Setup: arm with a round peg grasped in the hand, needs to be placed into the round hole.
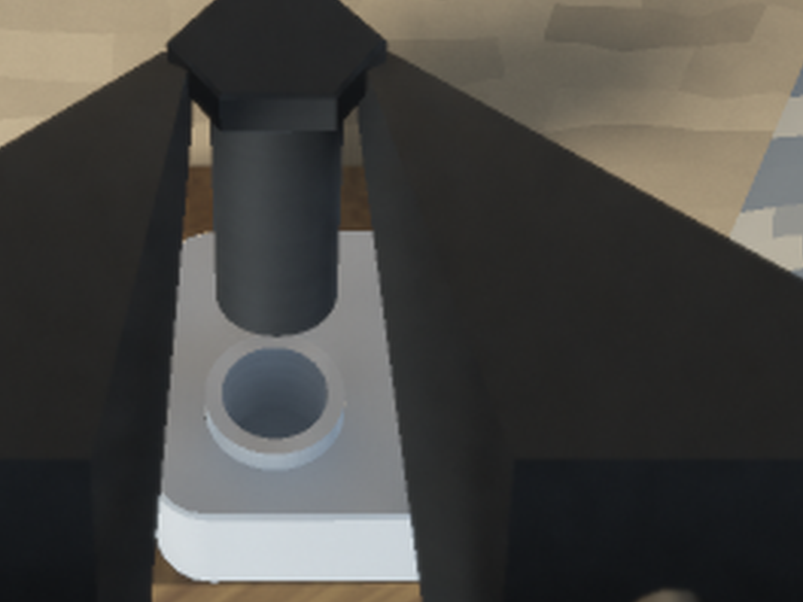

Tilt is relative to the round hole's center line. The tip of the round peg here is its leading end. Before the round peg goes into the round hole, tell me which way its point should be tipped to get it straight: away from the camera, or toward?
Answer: Away
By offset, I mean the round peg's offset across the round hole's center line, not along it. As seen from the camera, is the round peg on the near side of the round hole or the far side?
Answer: near
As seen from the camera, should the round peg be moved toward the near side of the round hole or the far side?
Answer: far
